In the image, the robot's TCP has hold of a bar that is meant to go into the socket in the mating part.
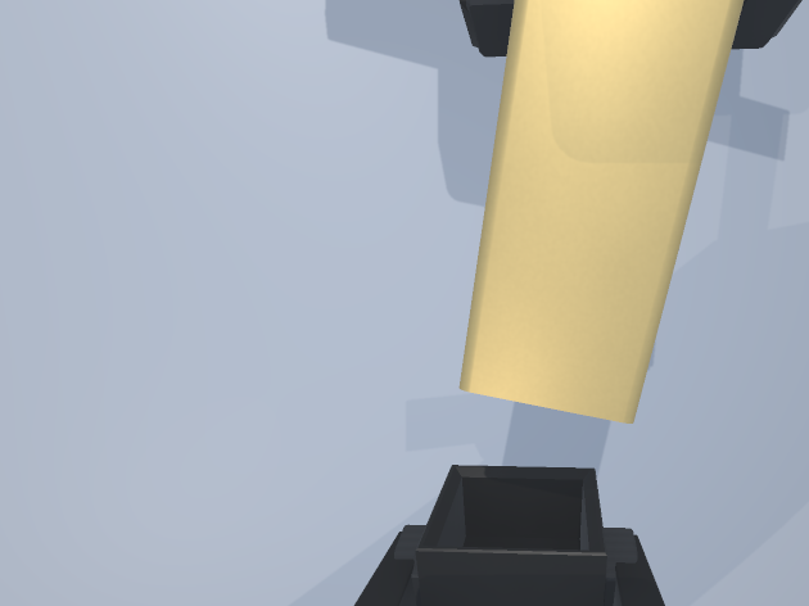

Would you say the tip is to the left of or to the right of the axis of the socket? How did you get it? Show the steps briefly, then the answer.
Tip at (548, 390), socket at (517, 502)
Gap along the axis ≈ 28.1 mm
Pushed straight in, it lands at (546, 515)
Its miss has a component of 29.0 px to the right
Scale that way ≈ 4.53 px/mm
Offset = 29.0 / 4.53 = 6.4 mm
Final answer: Right
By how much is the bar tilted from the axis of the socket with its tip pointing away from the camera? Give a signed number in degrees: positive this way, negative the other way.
-7
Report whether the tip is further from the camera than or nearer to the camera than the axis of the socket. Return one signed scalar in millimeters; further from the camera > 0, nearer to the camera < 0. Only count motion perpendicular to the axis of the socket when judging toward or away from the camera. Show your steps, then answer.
Tip at (548, 390), socket at (517, 502)
Gap along the axis ≈ 28.1 mm
Pushed straight in, it lands at (546, 515)
Its miss has a component of 12.8 px nearer to the camera
Scale that way ≈ 2.36 px/mm
Offset = 12.8 / 2.36 = 5.4 mm
Final answer: -5.4
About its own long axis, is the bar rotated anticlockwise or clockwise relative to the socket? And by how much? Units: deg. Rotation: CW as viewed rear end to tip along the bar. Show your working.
Across its tip, its midline runs from (471, 375) to (625, 405)
Matched to the socket, that would run from (471, 375) to (624, 405)
So it's rolled about 1° clockwise
Final answer: Clockwise, 1°
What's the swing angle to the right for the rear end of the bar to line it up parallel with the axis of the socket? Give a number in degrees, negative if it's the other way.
-11
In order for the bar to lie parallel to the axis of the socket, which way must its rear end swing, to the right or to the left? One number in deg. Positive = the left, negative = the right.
11
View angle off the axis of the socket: 59°
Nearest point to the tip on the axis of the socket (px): (516, 381)
